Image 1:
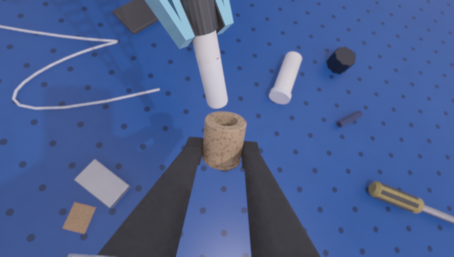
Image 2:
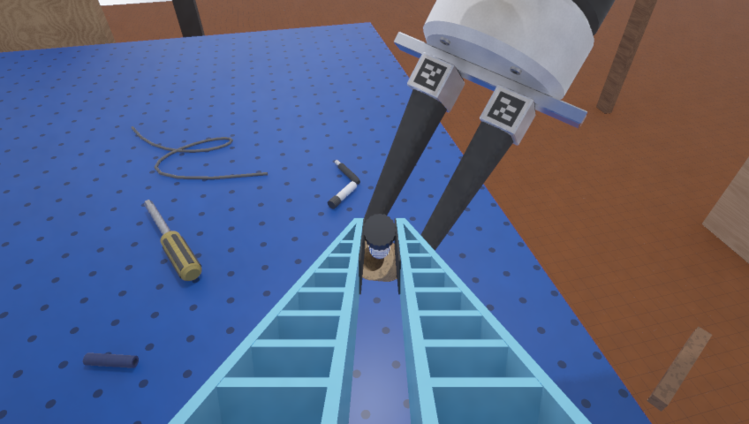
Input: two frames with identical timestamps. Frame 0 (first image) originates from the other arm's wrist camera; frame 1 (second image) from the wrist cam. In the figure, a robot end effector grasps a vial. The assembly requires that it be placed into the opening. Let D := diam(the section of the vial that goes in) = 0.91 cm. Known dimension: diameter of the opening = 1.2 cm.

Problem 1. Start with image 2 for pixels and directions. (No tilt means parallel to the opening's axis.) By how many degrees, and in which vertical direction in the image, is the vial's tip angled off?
7.5° down
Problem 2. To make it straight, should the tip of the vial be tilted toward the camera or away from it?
The tip should be tilted 17.4° toward the camera.
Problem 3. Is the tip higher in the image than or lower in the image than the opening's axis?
higher
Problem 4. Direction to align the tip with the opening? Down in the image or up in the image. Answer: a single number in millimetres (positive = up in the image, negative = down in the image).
-5.2
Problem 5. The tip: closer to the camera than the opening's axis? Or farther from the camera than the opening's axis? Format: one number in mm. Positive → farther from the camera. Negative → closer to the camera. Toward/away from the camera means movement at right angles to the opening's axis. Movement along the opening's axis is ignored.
-6.5
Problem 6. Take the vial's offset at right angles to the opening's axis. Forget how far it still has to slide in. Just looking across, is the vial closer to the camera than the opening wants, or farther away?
closer
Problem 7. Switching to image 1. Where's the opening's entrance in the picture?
(225, 120)
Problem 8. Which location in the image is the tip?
(217, 102)
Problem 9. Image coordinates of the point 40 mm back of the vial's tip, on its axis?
(198, 7)
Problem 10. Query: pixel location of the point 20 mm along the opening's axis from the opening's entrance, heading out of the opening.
(230, 81)
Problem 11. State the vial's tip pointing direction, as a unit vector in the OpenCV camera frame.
[0.15, 0.75, 0.65]
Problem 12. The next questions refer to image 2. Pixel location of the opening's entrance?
(372, 258)
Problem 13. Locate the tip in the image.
(379, 248)
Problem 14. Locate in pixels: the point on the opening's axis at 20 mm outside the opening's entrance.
(356, 254)
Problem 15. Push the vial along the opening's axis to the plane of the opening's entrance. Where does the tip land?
(387, 251)
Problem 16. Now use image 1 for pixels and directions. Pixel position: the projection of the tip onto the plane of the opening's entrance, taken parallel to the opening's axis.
(215, 125)
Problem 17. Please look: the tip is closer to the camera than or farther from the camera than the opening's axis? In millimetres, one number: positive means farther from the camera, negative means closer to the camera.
-6.9
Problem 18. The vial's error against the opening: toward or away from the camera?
Toward
